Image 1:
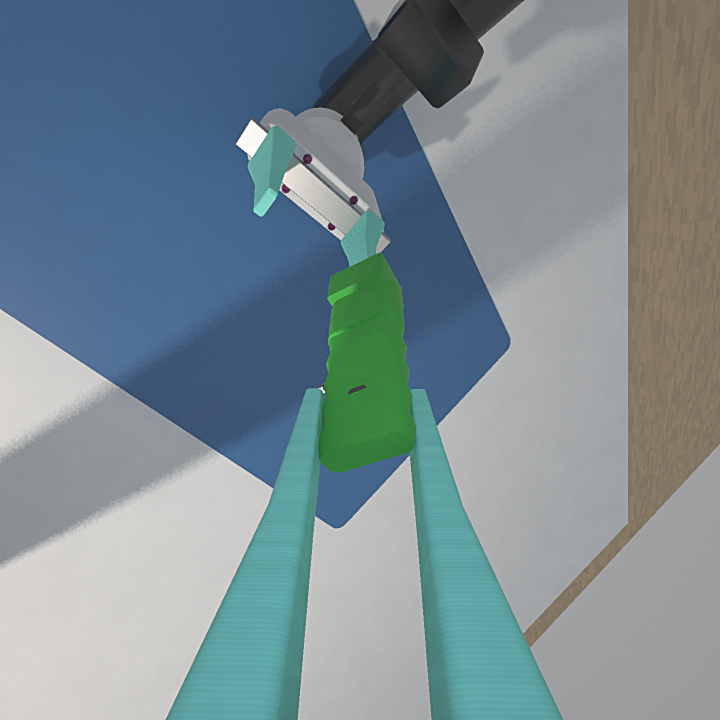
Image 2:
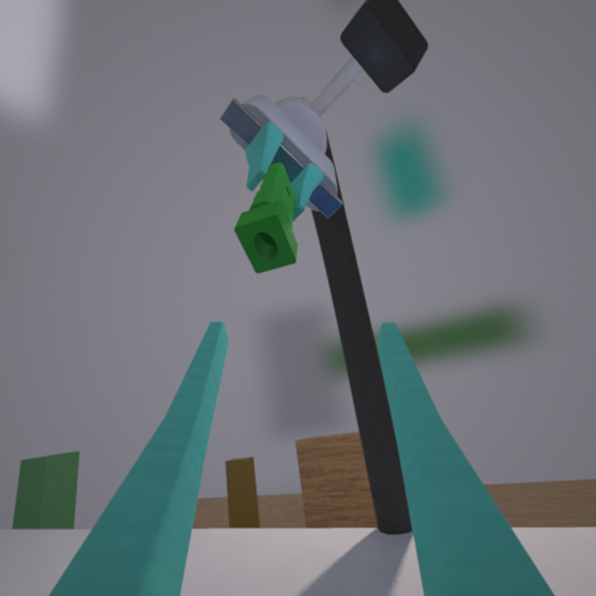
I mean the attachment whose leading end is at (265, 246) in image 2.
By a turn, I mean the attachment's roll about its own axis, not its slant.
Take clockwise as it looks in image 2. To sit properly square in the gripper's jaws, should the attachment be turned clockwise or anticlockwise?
Anticlockwise
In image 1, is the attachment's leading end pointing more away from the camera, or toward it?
Away
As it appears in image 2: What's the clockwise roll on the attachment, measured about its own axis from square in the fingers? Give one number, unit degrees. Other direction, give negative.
29
